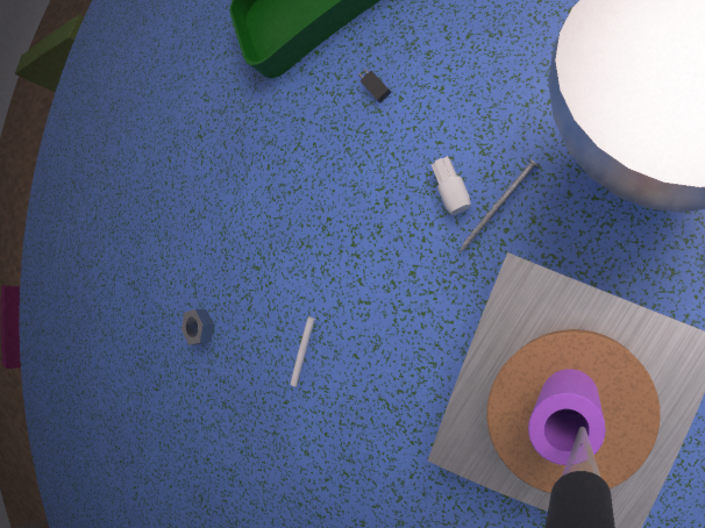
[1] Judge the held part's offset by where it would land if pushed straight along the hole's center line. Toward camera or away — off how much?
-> 1 mm toward the camera.

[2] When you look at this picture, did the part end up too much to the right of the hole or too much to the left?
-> right
